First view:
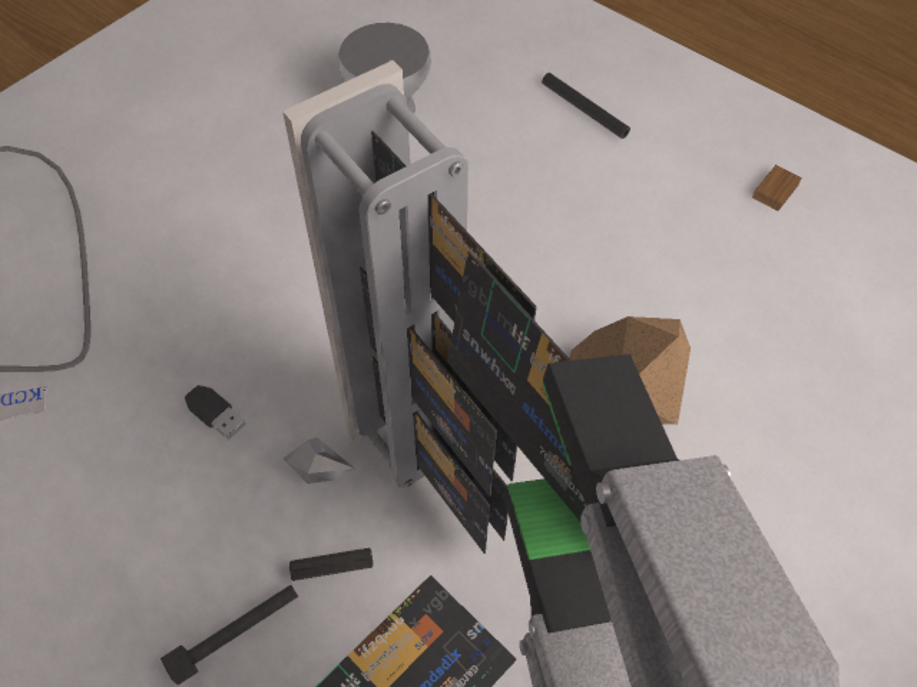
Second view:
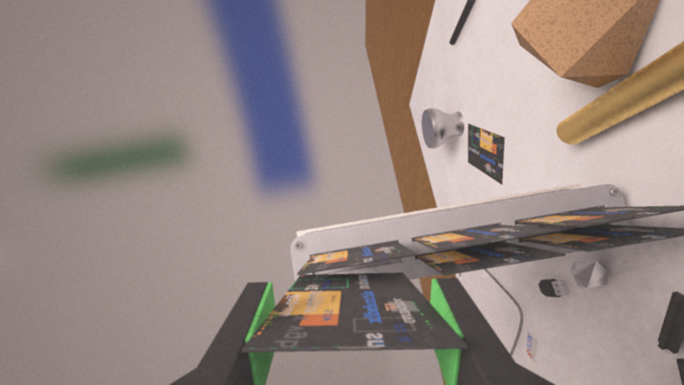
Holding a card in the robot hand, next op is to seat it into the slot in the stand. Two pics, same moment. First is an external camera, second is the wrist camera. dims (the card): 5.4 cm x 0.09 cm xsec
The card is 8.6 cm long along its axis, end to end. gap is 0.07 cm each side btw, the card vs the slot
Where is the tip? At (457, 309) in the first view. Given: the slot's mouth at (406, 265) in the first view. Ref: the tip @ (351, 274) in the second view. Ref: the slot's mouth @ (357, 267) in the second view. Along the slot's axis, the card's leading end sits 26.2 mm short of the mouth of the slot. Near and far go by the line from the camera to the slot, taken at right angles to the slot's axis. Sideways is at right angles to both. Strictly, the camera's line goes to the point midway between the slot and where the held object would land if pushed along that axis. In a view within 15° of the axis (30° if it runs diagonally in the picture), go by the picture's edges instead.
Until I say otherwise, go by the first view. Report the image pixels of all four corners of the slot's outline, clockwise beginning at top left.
(399, 211), (406, 207), (412, 311), (407, 314)

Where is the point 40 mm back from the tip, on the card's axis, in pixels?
(536, 400)

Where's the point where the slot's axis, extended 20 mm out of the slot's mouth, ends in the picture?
(441, 306)

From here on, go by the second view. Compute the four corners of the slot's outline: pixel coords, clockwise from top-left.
(313, 272), (401, 257), (402, 261), (314, 276)

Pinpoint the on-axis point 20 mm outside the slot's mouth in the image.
(358, 273)

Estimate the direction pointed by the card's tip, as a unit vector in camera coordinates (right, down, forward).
[0.03, 0.07, 1.00]

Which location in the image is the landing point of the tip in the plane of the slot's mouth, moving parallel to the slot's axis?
(351, 265)

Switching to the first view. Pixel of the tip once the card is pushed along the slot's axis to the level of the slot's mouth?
(410, 255)

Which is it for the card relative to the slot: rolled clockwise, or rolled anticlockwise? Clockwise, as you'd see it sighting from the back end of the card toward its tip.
clockwise

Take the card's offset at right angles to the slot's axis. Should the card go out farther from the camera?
Yes

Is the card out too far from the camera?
No
